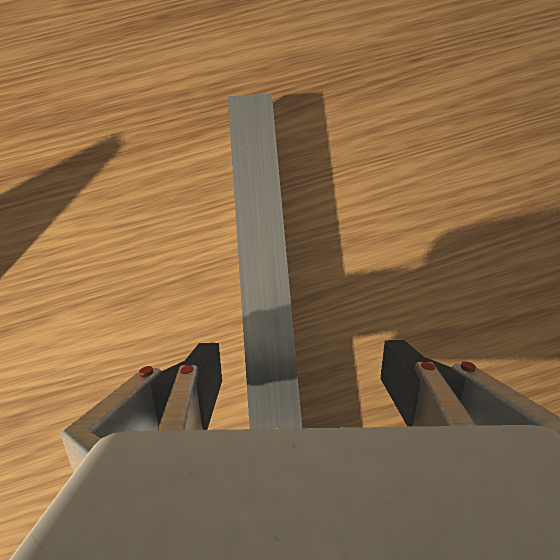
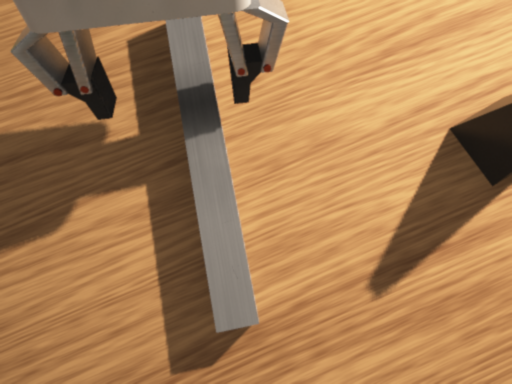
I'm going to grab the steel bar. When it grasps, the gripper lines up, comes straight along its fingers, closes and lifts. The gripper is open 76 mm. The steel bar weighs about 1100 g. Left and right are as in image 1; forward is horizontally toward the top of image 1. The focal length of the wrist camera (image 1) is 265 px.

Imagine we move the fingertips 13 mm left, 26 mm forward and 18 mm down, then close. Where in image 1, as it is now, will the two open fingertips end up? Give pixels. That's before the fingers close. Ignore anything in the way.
(205, 306) and (343, 305)

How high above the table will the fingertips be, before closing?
10 mm

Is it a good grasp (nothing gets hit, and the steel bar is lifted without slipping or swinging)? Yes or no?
Yes

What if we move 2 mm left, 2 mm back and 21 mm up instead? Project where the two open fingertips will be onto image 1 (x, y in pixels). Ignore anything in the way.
(202, 376) and (396, 373)

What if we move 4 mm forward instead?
(221, 353) and (381, 351)

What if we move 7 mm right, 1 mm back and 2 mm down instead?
(236, 363) and (395, 361)
